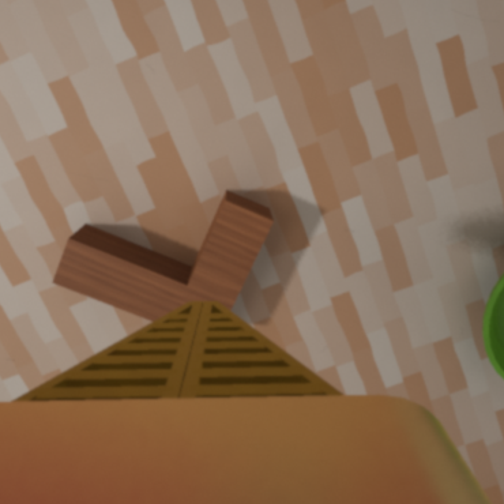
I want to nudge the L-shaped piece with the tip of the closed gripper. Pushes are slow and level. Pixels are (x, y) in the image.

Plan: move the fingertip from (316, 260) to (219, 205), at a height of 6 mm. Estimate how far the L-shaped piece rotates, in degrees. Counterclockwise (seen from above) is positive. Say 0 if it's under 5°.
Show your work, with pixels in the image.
In the image, it goes mostly left.
The center of mass is at (177, 270). Projected to the push's height, it's at (178, 265).
The push's line passes above the center of mass.
Pushing left, above the center of mass, turns it counterclockwise.
Answer: 34
